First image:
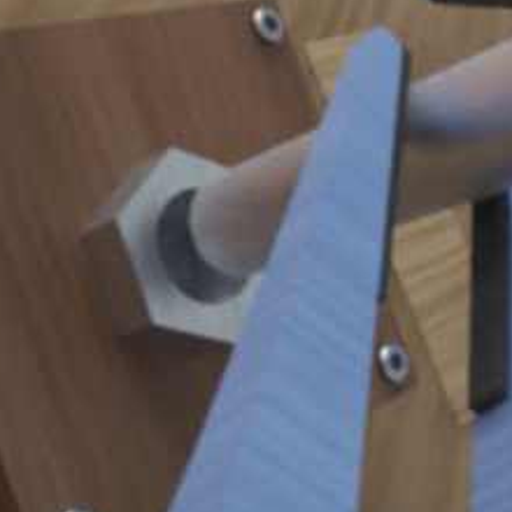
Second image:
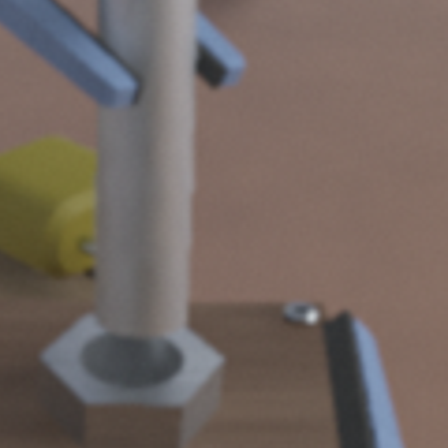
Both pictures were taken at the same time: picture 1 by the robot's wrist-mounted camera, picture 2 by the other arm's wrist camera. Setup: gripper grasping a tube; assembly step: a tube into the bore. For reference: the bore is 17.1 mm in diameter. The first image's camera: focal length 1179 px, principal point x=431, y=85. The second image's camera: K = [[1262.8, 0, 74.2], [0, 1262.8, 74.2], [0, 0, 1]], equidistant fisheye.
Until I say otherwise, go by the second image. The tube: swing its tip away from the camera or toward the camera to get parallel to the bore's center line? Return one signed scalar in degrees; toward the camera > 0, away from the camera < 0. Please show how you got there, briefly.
If it were straight, the tube would be seen about 59° from end-on
It's seen about 66° from end-on
Its back end leans 66 - 59 = 7° away from the camera, so its tip points toward the camera
So: -7
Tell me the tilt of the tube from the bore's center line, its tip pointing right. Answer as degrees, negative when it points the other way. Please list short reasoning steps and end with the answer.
Tip at x=140, y=318
30 mm back along its center line: x=144, y=136
If it were straight, that would be at x=150, y=145
The difference has a component of 5.6 px left
At about 6.69 px/mm, that's 5.6 / 6.69 = 0.8 mm
Its back end leans asin(0.8 / 30) = 2° that way, so its tip points right
So: 2
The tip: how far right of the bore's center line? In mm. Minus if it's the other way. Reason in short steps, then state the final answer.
Tip at x=140, y=318, bore at x=131, y=358
Gap along the axis ≈ 7.5 mm
Pushed straight in, it lands at x=138, y=357
Its miss has a component of 6.7 px right
Scale that way ≈ 6.21 px/mm
Offset = 6.7 / 6.21 = 1.1 mm
So: 1.1
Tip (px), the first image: x=236, y=224
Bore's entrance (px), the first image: x=206, y=245
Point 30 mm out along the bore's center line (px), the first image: x=353, y=184
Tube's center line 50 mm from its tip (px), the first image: x=486, y=125
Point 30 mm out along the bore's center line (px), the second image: x=140, y=191
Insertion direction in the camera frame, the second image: [-0.02, 0.94, 0.35]
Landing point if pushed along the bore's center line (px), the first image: x=203, y=238
